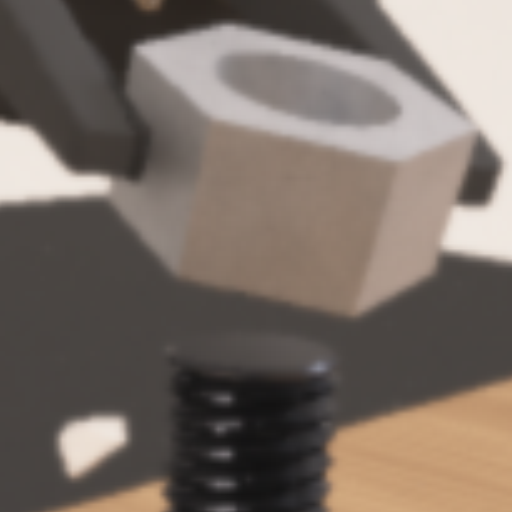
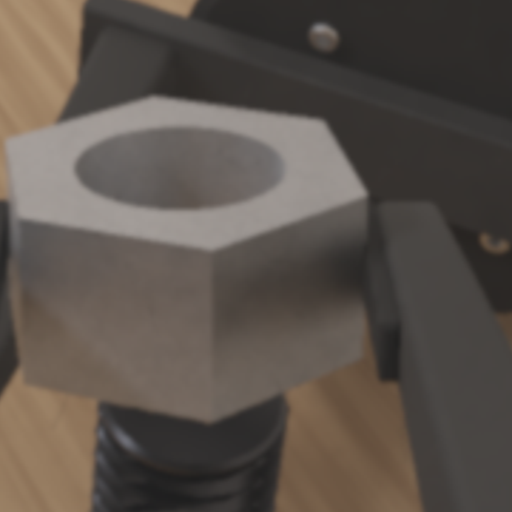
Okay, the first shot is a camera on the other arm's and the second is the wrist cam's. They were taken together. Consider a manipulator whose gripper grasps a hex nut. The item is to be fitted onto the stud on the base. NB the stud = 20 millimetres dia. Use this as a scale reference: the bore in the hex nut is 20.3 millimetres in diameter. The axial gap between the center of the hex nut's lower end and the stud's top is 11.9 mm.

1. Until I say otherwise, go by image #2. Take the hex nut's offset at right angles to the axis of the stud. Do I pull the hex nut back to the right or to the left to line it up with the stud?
right

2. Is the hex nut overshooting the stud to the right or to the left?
left

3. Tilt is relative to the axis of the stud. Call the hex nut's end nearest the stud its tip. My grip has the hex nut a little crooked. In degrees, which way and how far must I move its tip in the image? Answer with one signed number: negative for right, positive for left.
5°

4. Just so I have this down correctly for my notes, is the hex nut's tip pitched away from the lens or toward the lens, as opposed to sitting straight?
Toward

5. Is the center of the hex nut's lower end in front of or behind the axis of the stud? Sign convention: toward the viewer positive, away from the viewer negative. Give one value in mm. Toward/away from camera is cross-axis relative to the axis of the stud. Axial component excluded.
2.6
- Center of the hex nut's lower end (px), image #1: (270, 238)
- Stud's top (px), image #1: (253, 349)
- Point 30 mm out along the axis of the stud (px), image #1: (269, 66)
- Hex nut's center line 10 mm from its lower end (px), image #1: (291, 151)
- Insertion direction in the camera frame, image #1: [-0.05, 0.93, 0.36]
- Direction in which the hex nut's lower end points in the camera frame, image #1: [-0.21, 0.79, 0.57]
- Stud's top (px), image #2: (194, 395)
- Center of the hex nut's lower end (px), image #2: (180, 327)
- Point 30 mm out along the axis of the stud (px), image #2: (218, 169)
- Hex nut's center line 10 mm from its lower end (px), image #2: (180, 233)
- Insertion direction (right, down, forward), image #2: [-0.07, 0.83, 0.55]
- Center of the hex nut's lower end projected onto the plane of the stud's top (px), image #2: (171, 412)
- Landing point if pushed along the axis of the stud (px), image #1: (264, 344)
